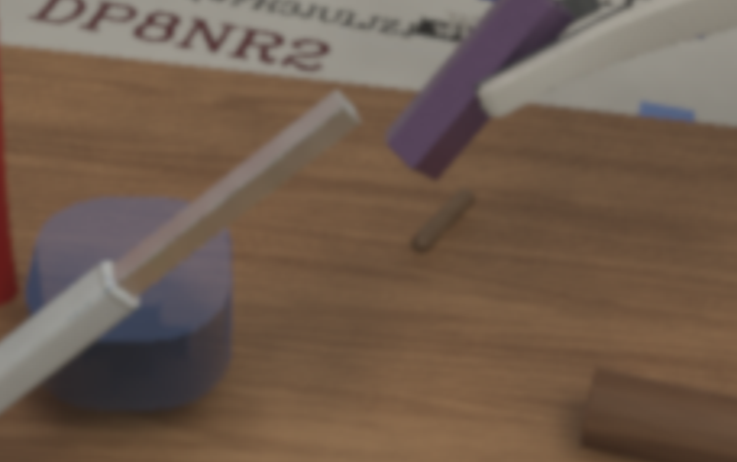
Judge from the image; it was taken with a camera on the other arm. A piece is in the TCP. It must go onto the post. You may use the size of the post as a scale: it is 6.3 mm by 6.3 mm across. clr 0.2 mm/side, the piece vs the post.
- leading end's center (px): (410, 157)
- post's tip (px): (348, 106)
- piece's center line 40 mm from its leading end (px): (533, 12)
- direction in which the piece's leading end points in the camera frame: [-0.63, 0.72, 0.30]
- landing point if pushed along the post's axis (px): (401, 164)

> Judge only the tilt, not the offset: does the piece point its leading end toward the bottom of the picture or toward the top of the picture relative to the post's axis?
down

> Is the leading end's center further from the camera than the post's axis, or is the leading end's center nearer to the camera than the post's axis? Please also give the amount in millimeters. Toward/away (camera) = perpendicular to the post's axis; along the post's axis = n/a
Unclear from this view: probably between 0.0 mm and 15.0 mm further. A closer look or another angle would help.

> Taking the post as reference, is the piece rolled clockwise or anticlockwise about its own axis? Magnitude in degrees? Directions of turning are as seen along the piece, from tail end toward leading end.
clockwise, 23°

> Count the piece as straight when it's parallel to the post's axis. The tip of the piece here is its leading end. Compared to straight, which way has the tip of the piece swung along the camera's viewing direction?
Away from the camera

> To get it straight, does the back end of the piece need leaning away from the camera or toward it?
Away from the camera

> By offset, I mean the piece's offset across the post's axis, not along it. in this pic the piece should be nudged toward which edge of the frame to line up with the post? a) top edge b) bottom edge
a
